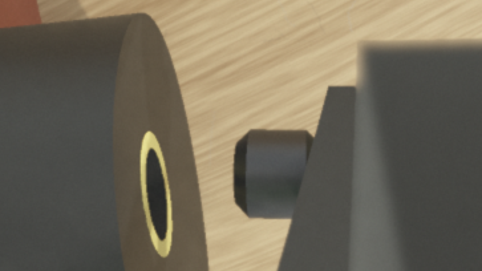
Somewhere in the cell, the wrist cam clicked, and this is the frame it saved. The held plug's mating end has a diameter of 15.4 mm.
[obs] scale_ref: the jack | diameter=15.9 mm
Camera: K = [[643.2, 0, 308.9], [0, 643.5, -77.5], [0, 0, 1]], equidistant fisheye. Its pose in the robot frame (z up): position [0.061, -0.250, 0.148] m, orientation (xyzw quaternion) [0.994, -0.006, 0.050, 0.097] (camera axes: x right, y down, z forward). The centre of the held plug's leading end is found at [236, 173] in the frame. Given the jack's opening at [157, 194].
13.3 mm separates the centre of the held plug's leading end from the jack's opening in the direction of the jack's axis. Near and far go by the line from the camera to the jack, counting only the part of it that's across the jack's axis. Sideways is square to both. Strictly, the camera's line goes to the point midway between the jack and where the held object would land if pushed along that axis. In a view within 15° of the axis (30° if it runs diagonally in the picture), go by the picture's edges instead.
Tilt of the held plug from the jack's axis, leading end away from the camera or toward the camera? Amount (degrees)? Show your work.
If it were straight, the held plug would be seen about 85° from end-on
It's seen about 84° from end-on
Its tail end leans 85 - 84 = 1° toward the camera, so its leading end points away from the camera
=> 1° away
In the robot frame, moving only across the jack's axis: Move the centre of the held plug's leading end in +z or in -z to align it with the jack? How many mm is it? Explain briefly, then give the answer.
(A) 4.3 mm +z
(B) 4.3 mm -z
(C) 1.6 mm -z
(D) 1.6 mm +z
Move down in the image ≈ 2.2 mm, along [0.09, -0.83, 0.55]
Move away from the camera ≈ -3.7 mm, along [0.06, -0.55, -0.83]
z: 2.2 × 0.55 + -3.7 × -0.83 = 4.3 mm
=> A
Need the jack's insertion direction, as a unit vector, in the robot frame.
[-0.99, -0.11, 0.00]
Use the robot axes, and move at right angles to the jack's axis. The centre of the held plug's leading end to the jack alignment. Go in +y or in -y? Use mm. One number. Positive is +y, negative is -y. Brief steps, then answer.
Move down in the image ≈ 2.2 mm, along [0.09, -0.83, 0.55]
Move away from the camera ≈ -3.7 mm, along [0.06, -0.55, -0.83]
y: 2.2 × -0.83 + -3.7 × -0.55 = 0.2 mm
=> 0.2
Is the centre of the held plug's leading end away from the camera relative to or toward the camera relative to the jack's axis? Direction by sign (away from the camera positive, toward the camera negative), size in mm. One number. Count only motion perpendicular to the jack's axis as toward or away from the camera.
3.7
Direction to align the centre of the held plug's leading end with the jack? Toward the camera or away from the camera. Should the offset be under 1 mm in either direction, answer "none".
toward
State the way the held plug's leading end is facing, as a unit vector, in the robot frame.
[-0.99, 0.00, -0.10]
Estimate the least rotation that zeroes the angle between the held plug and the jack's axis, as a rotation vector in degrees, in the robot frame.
[-1, 6, 6]
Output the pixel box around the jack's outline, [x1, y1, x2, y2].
[145, 147, 167, 241]
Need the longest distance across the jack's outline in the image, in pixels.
94
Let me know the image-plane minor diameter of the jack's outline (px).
20
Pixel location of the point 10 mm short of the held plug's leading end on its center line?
[296, 174]
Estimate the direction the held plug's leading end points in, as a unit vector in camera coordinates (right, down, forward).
[-1.00, 0.00, 0.00]
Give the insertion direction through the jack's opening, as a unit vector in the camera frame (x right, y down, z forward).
[-0.99, 0.13, -0.08]
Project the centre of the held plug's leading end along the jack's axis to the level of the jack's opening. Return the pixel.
[160, 181]
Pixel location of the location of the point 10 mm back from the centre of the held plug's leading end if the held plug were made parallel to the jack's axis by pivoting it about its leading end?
[295, 165]
